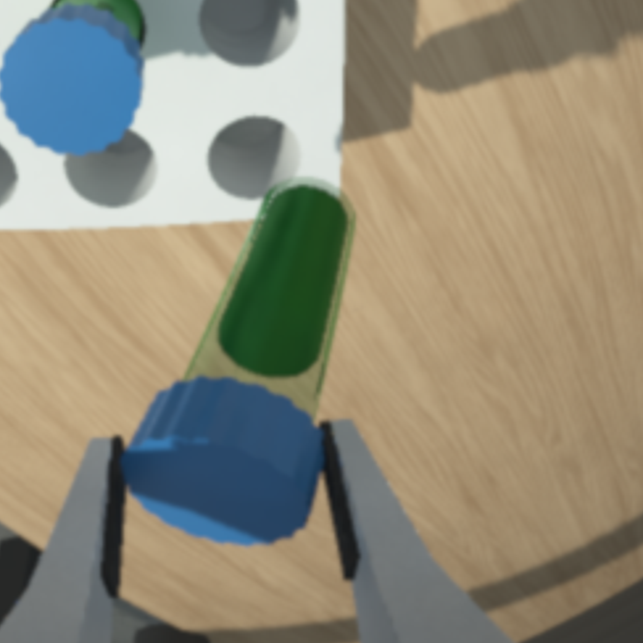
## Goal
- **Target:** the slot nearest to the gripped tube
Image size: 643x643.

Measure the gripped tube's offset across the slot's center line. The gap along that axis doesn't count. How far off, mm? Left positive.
-9 mm
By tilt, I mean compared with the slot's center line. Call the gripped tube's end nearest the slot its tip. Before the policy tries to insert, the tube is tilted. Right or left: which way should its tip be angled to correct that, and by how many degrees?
Left, 19 degrees
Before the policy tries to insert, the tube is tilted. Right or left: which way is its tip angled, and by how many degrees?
Right, 19 degrees
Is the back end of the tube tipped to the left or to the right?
left
